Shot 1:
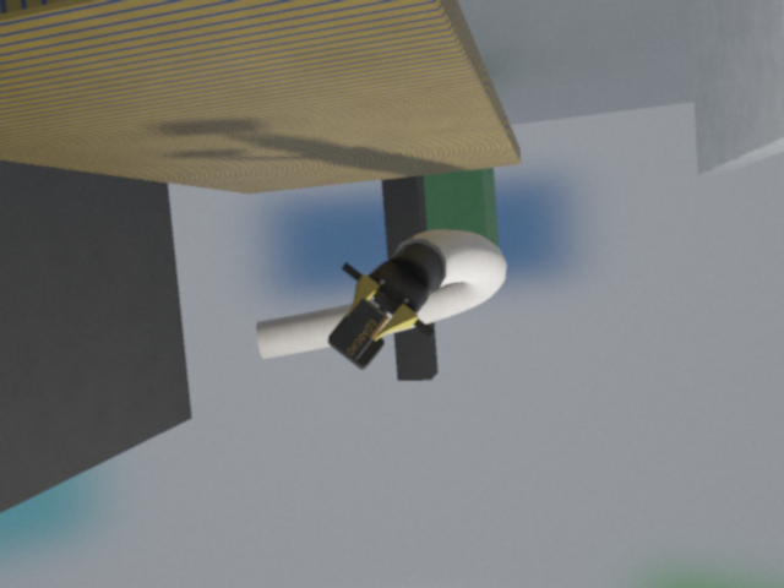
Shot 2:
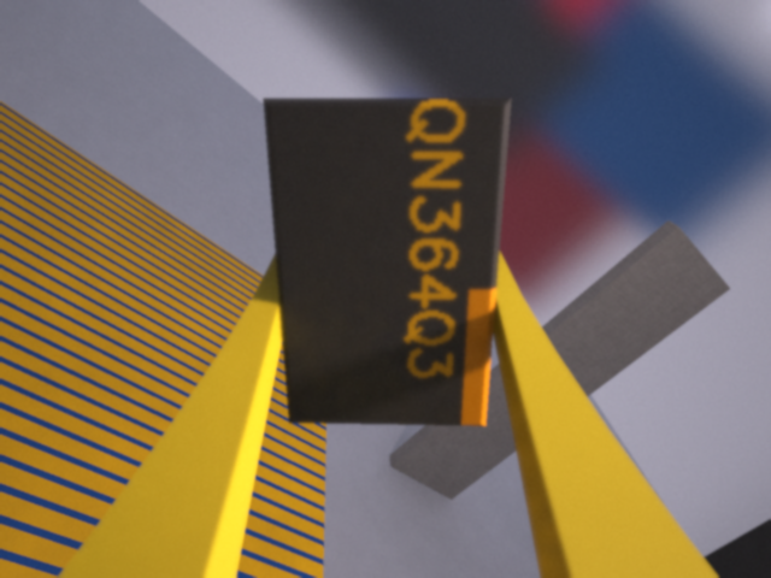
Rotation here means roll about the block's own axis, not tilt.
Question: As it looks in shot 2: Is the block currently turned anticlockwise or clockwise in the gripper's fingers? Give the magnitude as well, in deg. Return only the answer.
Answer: 0°
